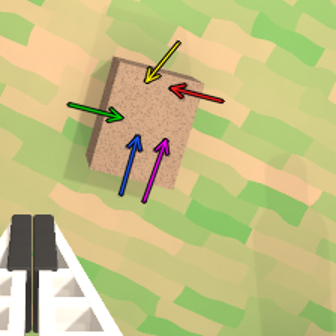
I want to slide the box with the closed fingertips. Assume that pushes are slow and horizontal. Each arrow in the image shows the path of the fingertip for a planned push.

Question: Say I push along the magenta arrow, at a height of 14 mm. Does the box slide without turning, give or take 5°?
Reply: No.

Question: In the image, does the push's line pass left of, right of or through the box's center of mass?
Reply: Right of it

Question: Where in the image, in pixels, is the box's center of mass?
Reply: (142, 121)
